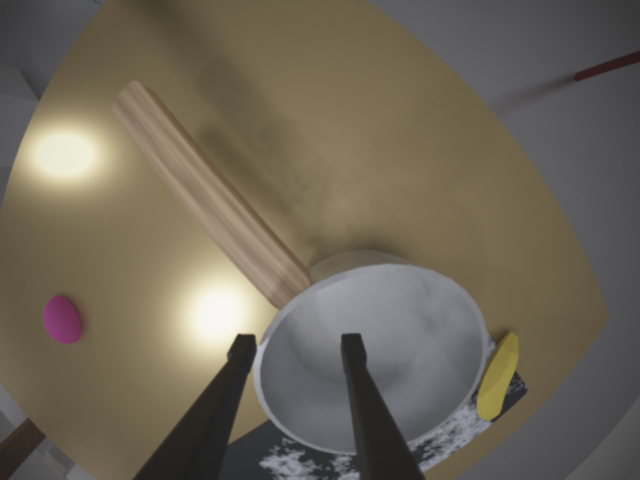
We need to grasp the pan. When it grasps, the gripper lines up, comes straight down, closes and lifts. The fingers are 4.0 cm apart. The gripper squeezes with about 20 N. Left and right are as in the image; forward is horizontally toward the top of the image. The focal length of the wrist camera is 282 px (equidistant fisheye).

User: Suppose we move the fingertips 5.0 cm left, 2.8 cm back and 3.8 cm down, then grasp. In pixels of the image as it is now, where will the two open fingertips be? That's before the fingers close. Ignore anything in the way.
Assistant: (199, 345) and (256, 348)

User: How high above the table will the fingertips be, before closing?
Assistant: 3.5 cm

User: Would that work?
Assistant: No
